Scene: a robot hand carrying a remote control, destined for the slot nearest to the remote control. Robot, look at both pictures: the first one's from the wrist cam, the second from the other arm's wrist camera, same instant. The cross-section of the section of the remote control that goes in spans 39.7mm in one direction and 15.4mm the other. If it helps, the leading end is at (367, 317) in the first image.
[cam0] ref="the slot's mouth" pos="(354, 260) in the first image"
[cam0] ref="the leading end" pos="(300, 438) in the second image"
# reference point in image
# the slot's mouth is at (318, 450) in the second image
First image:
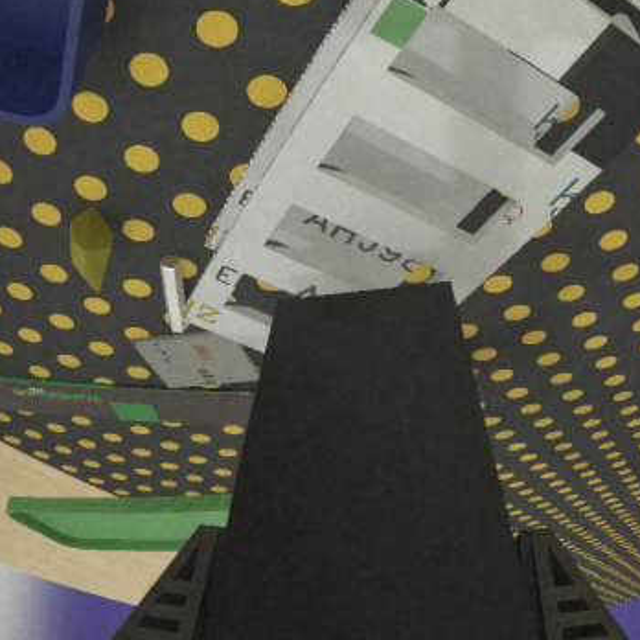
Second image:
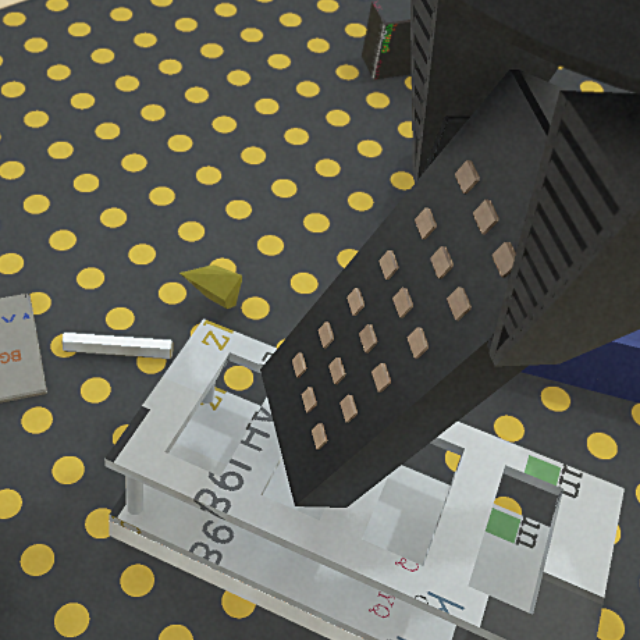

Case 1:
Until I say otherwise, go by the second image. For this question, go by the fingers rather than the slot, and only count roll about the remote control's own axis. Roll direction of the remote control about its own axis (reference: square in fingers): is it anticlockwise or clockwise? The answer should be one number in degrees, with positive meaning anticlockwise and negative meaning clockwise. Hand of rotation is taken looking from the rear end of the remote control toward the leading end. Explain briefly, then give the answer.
Across its leading end, its midline runs from (283, 377) to (318, 505)
Square in the fingers, that would run from (288, 378) to (313, 505)
So it's rolled about 5° anticlockwise
So: 5
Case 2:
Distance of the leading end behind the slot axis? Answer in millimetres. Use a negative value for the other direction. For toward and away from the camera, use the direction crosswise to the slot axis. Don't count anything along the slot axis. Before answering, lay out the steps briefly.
The second image: leading end at (300, 438), slot at (318, 450)
The first image: leading end at (367, 317), slot at (354, 260)
Let g be the gap along the axis, d the offset away from the second image's camera, and s the offset to the right in the second image
s ≈ -5.4 mm
In the second image it looks 1.5 mm out along the axis: 0.6 g + 0.8 d + 0.02 s = 1.5
In the first image it looks 12.8 mm out along the axis: 0.73 g - 0.19 d - 0.65 s = 12.8
Solving: g = 11.1 mm, d = -6.3 mm
So: -6.3
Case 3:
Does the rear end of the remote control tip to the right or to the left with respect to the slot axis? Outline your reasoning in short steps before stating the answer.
Leading end at (300, 438)
50 mm back along its center line: (423, 317)
If it were straight, that would be at (339, 294)
The difference has a component of 88.3 px to the right
At about 4.91 px/mm, that's 88.3 / 4.91 = 18.0 mm
Its rear end leans asin(18.0 / 50) = 21° that way, so its leading end points to the left
So: Right
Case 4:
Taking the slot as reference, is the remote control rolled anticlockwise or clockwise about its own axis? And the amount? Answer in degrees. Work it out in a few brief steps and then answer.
Across its leading end, its midline runs from (283, 377) to (318, 505)
Matched to the slot, that would run from (323, 393) to (274, 489)
So it's rolled about 38° anticlockwise
So: 38° anticlockwise
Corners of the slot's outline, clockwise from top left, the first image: (292, 203), (445, 274), (408, 309), (262, 246)
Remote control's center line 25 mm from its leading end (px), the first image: (368, 380)
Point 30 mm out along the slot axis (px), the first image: (342, 366)
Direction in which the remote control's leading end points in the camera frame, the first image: [-0.08, -0.35, 0.93]
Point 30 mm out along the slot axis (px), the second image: (340, 378)
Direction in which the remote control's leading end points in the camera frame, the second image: [-0.45, 0.49, 0.74]
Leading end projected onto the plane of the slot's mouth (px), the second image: (293, 462)
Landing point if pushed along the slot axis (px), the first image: (370, 282)
